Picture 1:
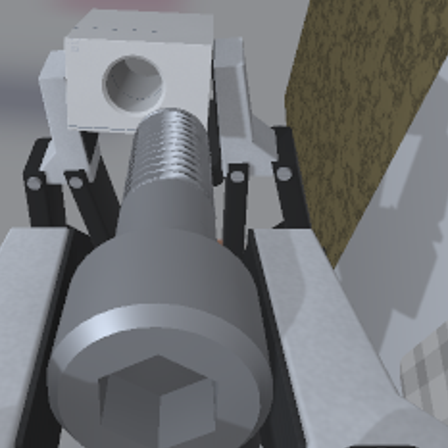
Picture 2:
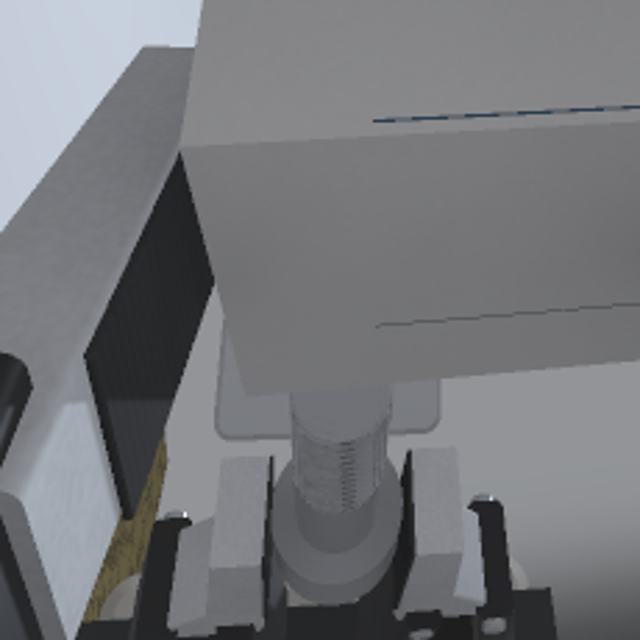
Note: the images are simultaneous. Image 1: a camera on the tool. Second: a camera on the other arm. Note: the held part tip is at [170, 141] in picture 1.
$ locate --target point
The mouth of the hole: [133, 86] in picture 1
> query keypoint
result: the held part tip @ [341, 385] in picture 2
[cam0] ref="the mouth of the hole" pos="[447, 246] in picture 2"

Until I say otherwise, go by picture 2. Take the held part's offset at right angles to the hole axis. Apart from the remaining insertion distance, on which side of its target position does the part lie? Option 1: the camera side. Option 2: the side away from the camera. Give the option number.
2

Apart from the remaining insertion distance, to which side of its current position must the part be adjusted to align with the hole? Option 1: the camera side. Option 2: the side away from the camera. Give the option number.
1

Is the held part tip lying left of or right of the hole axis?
Left

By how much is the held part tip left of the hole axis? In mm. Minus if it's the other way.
13

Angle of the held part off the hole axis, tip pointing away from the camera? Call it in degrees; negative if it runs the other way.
1

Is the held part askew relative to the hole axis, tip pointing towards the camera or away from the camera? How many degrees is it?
1° away

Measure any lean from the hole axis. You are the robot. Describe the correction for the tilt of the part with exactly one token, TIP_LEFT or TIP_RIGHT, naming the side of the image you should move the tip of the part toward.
TIP_LEFT

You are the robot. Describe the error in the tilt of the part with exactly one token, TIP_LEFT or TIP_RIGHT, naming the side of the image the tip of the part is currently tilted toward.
TIP_RIGHT
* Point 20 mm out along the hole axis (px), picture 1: [124, 111]
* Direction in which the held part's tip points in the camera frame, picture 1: [0.04, -0.43, 0.90]
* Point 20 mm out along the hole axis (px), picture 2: [439, 326]
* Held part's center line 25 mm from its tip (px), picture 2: [339, 450]
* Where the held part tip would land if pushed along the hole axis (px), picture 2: [329, 227]
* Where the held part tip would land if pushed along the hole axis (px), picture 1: [181, 77]

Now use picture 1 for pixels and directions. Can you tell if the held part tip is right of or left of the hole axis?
Right

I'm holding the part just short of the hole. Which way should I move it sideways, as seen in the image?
Left.
